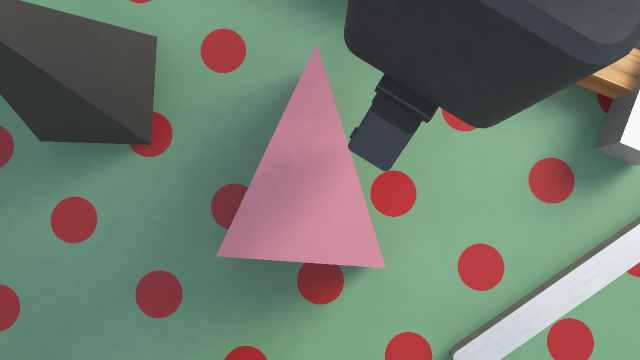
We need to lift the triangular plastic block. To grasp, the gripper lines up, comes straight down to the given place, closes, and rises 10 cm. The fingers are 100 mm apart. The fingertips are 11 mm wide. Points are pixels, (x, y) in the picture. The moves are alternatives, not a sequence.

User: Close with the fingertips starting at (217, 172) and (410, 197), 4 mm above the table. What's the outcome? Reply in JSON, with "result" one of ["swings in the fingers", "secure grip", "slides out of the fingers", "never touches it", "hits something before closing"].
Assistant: {"result": "secure grip"}

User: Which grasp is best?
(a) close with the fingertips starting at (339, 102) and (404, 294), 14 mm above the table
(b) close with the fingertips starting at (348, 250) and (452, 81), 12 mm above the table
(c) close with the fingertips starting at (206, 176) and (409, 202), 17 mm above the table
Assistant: (c)

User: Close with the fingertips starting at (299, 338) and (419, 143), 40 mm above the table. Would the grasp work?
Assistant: No

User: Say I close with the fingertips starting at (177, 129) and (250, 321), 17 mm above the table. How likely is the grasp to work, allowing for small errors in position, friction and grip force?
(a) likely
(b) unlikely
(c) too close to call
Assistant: c
